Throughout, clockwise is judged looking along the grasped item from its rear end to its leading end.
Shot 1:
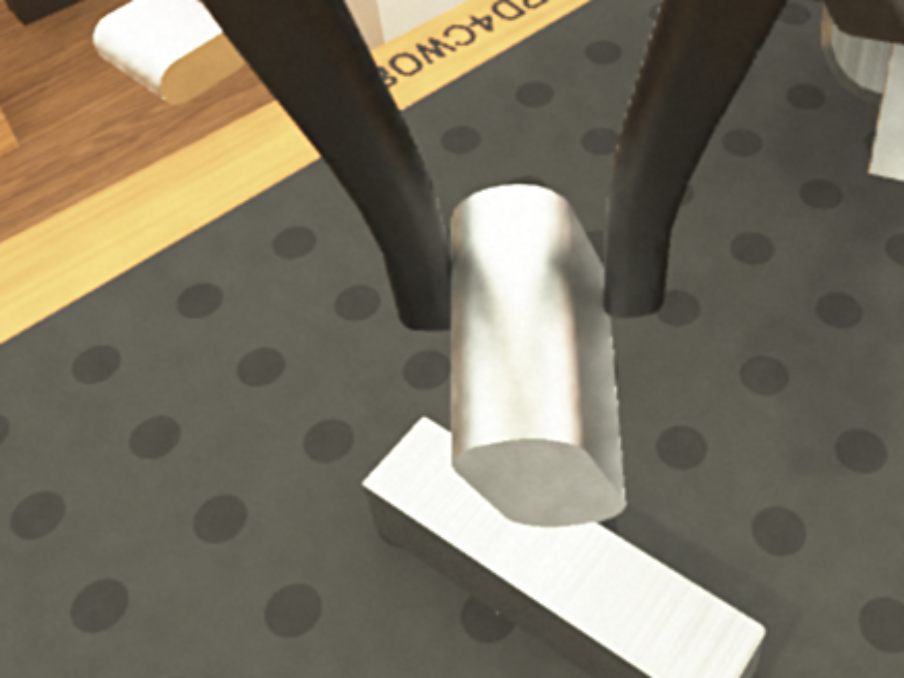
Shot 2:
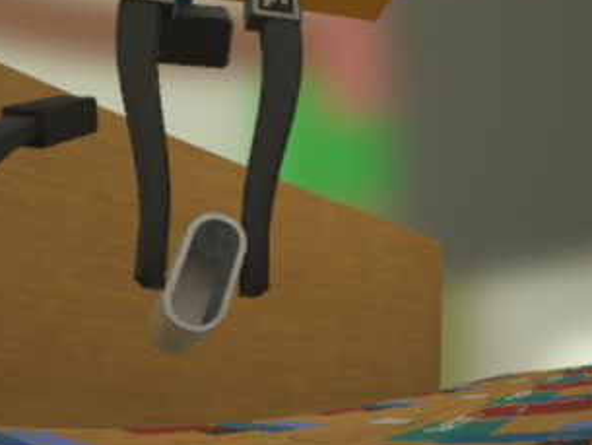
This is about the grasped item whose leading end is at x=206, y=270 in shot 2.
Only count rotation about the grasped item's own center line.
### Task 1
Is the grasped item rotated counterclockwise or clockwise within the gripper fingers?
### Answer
Counterclockwise
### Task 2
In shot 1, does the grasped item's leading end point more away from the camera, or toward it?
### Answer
Away
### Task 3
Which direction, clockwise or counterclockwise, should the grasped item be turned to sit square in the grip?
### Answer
Clockwise
